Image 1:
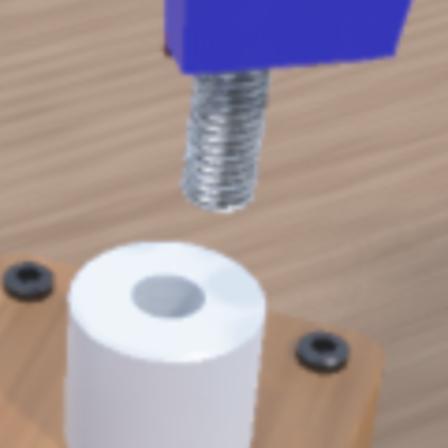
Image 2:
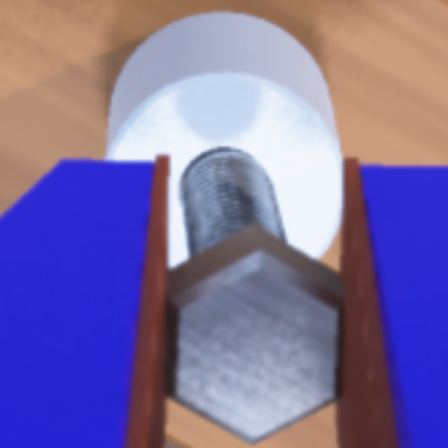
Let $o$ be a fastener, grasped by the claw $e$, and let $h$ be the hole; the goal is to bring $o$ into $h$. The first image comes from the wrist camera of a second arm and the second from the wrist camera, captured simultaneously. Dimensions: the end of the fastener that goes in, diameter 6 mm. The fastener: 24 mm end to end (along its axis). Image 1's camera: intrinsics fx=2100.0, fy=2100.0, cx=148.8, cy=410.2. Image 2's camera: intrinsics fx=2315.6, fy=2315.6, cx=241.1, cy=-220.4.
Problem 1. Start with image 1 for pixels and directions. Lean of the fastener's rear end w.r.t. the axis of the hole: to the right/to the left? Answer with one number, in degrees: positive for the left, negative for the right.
-2

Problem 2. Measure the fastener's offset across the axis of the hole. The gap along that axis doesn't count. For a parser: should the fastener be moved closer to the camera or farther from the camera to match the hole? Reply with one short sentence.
It should be moved closer to the camera.

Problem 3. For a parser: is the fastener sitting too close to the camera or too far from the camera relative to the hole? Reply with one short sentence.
It is too far from the camera.

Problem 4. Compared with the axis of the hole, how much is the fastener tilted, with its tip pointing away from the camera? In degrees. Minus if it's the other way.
2

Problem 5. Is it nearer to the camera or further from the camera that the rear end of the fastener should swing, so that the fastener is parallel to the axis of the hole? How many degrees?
2 degrees further

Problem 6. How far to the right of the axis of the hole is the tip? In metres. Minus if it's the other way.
0.003

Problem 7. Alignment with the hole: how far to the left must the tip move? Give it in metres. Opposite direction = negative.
0.003
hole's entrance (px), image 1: (167, 296)
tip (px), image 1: (217, 192)
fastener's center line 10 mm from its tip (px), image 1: (230, 87)
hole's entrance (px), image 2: (224, 191)
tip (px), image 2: (227, 194)
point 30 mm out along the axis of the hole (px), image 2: (233, 386)
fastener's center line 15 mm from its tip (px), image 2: (244, 284)
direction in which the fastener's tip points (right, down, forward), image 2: [-0.07, -0.16, 0.98]
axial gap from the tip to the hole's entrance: 0.010 m
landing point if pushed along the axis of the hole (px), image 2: (224, 141)
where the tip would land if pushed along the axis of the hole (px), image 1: (208, 292)
